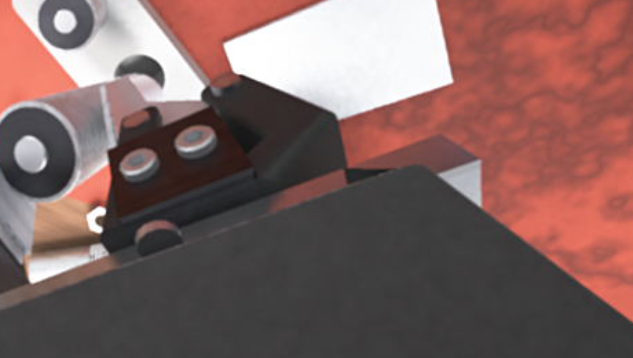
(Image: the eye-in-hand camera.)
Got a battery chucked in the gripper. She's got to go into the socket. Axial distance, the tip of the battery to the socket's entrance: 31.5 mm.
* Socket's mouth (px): [139, 79]
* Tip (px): [136, 104]
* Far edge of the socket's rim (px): [136, 104]
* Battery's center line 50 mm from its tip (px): [75, 133]
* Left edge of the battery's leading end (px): [107, 100]
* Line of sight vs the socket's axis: 16°
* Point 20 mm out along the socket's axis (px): [137, 94]
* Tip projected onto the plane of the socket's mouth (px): [138, 79]
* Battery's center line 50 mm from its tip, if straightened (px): [128, 172]
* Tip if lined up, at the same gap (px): [136, 104]

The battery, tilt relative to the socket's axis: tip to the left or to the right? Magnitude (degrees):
Right, 16°

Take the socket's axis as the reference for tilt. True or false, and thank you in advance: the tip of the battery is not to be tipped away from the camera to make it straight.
True

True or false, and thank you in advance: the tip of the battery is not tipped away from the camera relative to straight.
False

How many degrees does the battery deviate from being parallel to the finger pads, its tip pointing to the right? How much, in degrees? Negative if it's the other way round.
16
